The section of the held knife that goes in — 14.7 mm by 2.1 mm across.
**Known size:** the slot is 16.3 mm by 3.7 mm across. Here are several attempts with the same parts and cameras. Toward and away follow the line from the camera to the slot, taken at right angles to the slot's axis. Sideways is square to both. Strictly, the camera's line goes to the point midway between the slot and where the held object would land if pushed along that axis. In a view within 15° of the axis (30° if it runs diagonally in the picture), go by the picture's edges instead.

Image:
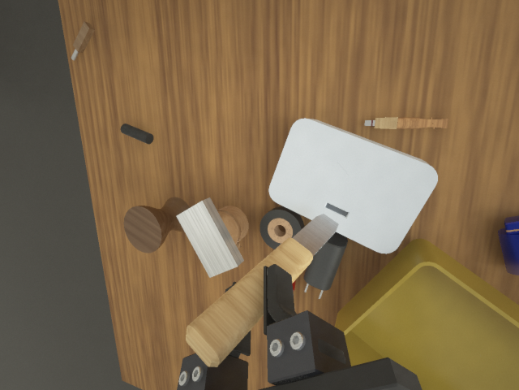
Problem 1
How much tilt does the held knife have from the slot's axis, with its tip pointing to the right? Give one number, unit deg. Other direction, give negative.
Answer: 10

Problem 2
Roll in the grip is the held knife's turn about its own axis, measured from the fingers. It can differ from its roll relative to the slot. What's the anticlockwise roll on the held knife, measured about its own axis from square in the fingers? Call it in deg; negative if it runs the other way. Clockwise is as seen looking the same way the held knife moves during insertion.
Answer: 28

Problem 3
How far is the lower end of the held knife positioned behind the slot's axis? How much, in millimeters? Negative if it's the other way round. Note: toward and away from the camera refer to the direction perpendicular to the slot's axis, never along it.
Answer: -1.6

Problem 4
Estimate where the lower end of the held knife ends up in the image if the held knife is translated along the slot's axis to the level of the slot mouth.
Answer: (336,207)

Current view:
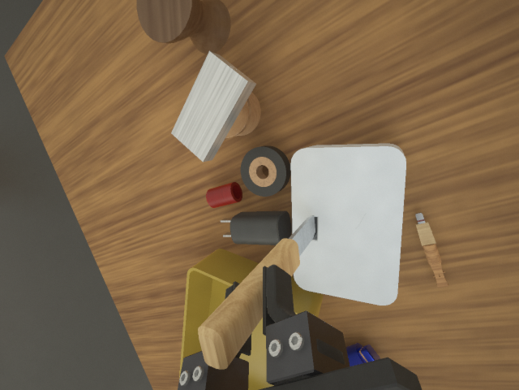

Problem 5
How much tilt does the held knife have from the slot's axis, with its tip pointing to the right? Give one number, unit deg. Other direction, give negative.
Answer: 4

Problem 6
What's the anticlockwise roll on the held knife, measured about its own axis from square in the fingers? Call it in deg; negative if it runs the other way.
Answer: -30

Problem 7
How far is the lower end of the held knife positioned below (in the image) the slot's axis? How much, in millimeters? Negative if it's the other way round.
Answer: -4.1

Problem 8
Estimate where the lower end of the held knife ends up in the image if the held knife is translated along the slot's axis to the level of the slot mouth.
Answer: (314,222)

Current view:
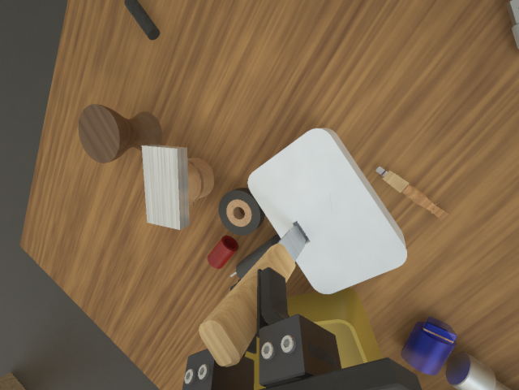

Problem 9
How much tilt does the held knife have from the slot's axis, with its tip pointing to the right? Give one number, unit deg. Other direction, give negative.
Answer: 0

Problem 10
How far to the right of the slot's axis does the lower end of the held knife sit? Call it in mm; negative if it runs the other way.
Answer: 0.0

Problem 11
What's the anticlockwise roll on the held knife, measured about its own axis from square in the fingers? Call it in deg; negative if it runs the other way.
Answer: 0

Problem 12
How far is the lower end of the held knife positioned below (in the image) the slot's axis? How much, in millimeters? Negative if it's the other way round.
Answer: 0.0

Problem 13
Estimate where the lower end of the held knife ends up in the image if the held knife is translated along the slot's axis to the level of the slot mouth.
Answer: (300,232)

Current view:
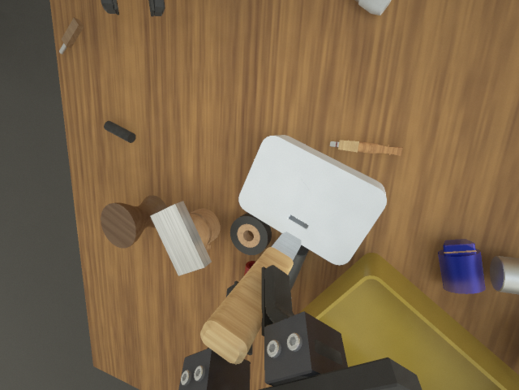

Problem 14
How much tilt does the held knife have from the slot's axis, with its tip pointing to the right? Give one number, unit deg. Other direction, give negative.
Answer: -2

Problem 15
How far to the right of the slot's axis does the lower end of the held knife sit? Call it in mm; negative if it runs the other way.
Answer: 3.7

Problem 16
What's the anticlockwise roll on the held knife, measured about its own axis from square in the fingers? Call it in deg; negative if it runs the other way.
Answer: 29

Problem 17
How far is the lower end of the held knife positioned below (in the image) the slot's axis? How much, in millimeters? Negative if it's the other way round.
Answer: 1.5

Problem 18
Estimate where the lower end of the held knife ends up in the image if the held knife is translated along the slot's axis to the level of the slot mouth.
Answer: (302,224)

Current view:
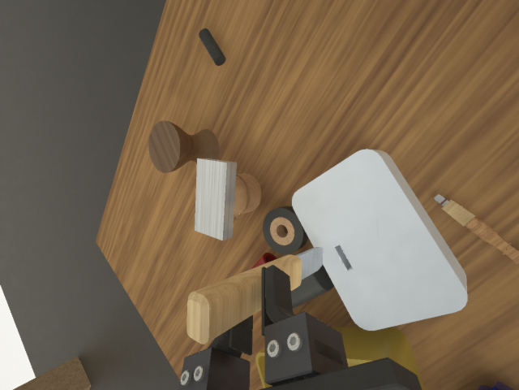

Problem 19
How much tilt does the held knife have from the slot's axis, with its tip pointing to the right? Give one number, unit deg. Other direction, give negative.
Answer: 0

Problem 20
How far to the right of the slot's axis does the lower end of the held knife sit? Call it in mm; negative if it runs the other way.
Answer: -12.4

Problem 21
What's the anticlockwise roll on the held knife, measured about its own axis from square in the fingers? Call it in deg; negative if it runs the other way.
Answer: -33

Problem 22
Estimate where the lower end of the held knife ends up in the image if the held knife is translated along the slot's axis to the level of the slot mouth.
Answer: (324,254)

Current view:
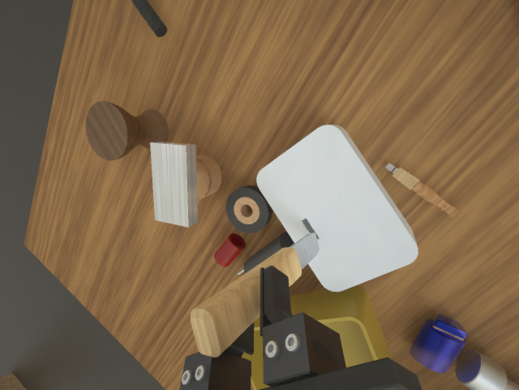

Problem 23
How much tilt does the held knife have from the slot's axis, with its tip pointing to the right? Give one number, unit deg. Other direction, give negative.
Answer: 10

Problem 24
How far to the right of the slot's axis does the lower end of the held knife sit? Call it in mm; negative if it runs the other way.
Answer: 7.5

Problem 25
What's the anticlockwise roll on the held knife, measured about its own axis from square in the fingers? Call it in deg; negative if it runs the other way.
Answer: -18

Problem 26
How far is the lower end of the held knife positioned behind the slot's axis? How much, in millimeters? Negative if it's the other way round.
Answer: 2.3

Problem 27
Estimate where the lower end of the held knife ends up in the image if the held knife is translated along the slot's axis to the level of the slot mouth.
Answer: (318,238)
